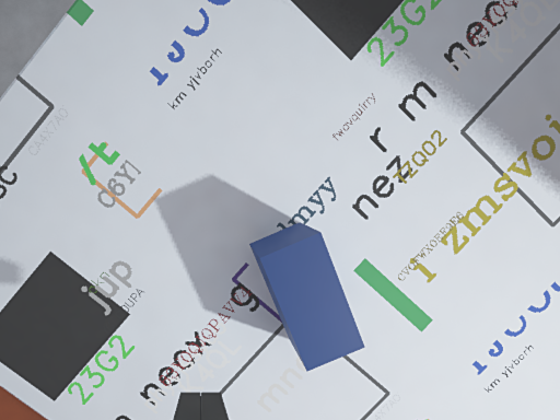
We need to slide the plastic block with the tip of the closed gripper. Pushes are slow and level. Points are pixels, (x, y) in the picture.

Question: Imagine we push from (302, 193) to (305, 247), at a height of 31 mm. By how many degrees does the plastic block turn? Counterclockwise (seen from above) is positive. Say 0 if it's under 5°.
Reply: 0

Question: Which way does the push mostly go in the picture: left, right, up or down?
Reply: down
